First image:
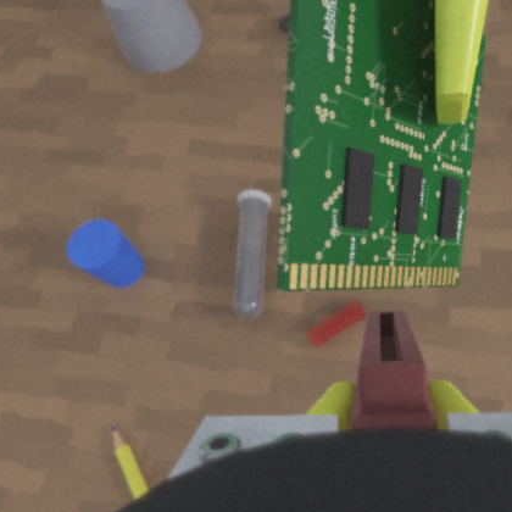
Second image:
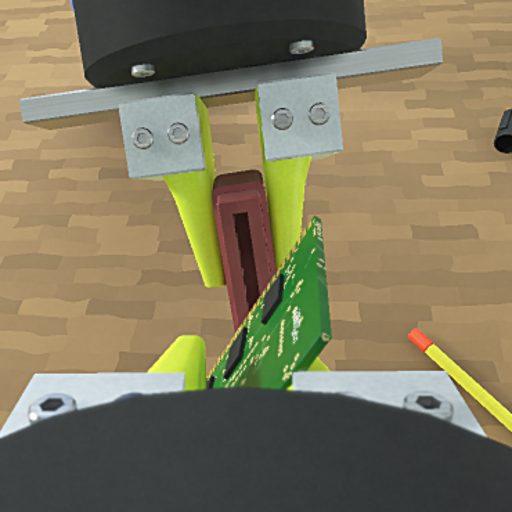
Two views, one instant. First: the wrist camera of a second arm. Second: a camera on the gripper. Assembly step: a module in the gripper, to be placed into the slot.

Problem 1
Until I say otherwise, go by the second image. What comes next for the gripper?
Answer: Tilt the module's rear end 6° to the right, pivoting on its leading end. Roll it 39° anticlockwise, as seen from its rear end. Move the module 6 mm further from the camera. Then slide it straight in.
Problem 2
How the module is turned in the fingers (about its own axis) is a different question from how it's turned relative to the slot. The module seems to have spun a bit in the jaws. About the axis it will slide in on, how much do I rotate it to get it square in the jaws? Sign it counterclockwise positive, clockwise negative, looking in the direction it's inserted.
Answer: 30°
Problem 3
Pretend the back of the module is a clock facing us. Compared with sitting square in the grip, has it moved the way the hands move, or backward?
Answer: It has moved the way the hands move, 30°.
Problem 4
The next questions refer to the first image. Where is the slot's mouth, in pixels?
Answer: (388, 330)
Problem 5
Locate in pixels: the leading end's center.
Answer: (385, 288)
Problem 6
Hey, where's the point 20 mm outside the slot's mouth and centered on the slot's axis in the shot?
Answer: (386, 226)
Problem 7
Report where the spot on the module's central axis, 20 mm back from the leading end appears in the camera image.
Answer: (395, 173)
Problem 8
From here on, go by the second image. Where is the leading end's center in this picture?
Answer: (255, 309)
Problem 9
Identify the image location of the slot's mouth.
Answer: (256, 316)
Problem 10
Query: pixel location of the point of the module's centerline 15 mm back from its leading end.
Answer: (249, 342)
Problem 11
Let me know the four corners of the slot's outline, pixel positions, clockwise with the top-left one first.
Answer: (232, 214), (247, 211), (276, 405), (263, 407)
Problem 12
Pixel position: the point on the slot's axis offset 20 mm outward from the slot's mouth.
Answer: (259, 358)
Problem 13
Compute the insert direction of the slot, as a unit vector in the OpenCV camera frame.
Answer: [0.01, -0.38, 0.93]
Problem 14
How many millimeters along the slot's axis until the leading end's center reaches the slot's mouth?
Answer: 9 mm
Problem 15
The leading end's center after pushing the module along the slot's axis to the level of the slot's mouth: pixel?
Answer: (254, 293)
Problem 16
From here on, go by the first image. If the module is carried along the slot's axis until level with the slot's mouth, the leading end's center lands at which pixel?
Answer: (386, 336)
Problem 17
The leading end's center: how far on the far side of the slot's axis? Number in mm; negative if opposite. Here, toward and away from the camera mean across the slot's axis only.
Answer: -6
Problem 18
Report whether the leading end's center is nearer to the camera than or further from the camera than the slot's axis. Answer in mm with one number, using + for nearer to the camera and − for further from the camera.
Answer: 6
